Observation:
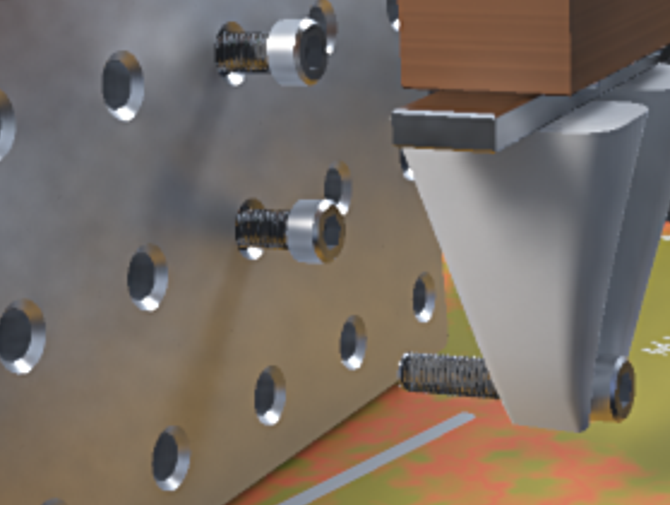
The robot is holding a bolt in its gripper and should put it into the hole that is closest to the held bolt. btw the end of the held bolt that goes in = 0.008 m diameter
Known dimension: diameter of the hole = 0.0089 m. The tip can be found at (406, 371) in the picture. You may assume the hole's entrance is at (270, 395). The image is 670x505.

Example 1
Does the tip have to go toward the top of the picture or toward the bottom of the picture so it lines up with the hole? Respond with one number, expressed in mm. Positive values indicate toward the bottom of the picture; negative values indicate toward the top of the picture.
+7.0
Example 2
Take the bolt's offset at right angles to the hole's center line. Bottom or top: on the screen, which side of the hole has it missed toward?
top
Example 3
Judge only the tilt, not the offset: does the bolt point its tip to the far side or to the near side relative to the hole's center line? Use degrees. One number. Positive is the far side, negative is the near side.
0
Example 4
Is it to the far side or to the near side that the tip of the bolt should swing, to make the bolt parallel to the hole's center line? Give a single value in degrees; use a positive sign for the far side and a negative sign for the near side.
0
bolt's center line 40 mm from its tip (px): (596, 387)
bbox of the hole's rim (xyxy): [258, 373, 282, 416]
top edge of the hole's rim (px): (272, 373)
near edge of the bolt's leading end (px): (397, 370)
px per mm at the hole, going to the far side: 2.6
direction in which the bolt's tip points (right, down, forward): [-0.90, -0.04, 0.43]
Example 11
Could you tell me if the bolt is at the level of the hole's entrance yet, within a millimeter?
no
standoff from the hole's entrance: 30.6 mm
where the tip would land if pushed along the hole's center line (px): (273, 360)
